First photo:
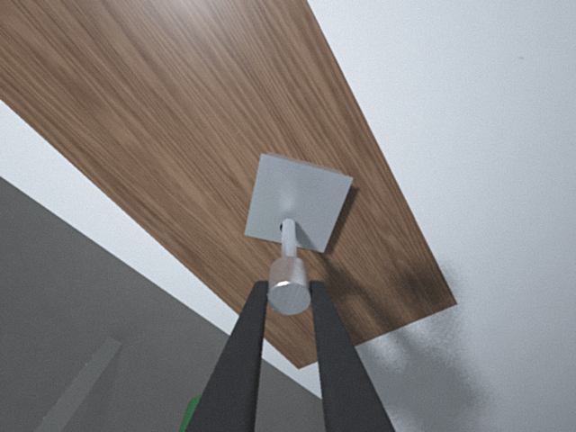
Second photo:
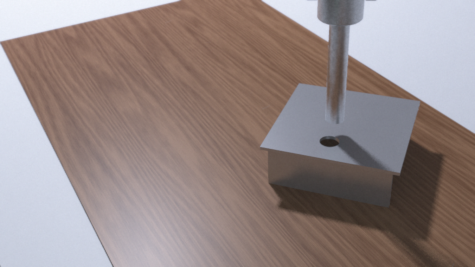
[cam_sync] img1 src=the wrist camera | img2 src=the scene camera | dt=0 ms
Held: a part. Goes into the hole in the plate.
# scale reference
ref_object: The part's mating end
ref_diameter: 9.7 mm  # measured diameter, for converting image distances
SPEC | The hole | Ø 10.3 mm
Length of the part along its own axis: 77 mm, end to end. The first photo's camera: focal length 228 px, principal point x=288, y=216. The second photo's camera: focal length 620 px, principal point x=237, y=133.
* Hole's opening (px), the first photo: x=285, y=227
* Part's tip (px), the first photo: x=288, y=224
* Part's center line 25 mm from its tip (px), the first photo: x=288, y=241
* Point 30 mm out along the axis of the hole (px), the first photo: x=285, y=248
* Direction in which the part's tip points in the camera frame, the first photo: [0.00, -0.44, 0.90]
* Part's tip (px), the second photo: x=334, y=119
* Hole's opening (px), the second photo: x=329, y=141
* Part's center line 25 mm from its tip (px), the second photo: x=336, y=76
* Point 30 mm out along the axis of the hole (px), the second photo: x=332, y=90
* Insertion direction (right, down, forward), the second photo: [0.04, 0.83, 0.55]
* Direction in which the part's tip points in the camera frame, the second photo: [0.04, 0.83, 0.55]
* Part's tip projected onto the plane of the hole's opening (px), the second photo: x=333, y=132
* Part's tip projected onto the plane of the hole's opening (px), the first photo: x=288, y=219
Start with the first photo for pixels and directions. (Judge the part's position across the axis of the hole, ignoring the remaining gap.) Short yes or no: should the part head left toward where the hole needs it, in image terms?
Yes
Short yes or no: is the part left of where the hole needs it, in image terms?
No
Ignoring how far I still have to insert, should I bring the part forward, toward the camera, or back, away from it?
I should bring it back.
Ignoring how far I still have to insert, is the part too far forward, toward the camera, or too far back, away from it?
It's too far forward.
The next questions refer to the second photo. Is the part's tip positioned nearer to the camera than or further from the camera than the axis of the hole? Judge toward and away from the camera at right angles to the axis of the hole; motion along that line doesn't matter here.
Further
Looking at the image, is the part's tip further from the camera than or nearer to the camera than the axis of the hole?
Further
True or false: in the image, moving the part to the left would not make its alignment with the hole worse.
True
